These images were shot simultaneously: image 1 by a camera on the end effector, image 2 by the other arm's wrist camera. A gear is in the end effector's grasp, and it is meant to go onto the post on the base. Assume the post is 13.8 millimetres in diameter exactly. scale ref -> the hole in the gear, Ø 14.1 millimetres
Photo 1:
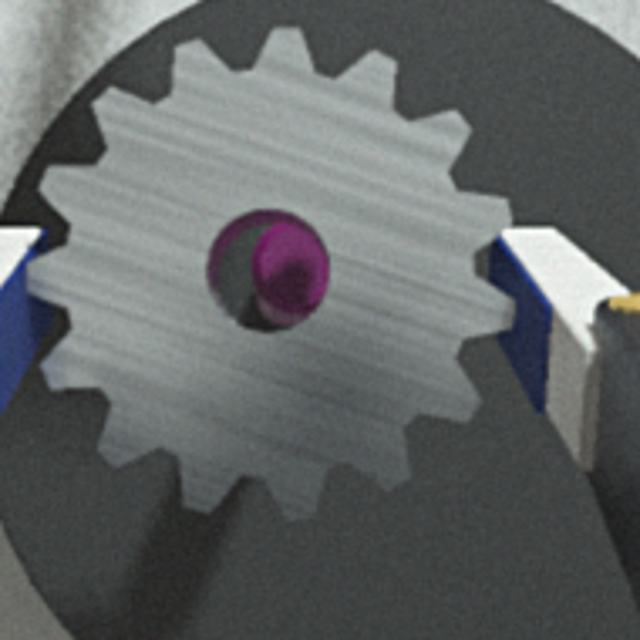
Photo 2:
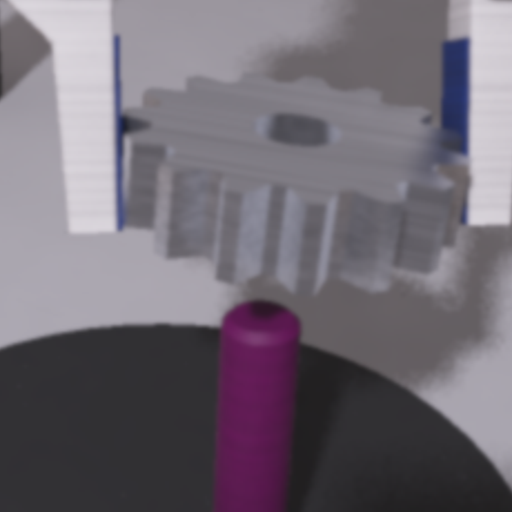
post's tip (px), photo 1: [299, 265]
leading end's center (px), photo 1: [274, 279]
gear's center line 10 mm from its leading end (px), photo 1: [269, 273]
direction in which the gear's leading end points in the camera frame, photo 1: [0.05, 0.08, 1.00]
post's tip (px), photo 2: [261, 316]
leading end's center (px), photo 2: [286, 210]
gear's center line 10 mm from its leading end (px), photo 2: [293, 154]
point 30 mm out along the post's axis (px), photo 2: [271, 152]
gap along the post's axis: 1.83 cm
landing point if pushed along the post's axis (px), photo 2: [280, 305]
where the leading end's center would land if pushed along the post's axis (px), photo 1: [273, 289]
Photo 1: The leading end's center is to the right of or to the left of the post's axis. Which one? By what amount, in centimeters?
left, 0.37 cm
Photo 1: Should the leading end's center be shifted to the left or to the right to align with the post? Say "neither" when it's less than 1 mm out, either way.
right
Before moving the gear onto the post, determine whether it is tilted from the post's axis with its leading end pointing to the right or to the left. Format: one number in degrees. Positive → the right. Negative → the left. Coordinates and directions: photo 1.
+3
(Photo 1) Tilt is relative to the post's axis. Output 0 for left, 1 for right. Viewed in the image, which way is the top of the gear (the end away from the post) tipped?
0
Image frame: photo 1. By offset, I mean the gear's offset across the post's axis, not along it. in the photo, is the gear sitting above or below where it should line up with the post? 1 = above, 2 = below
2
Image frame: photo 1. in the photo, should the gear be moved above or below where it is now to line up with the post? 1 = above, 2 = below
1
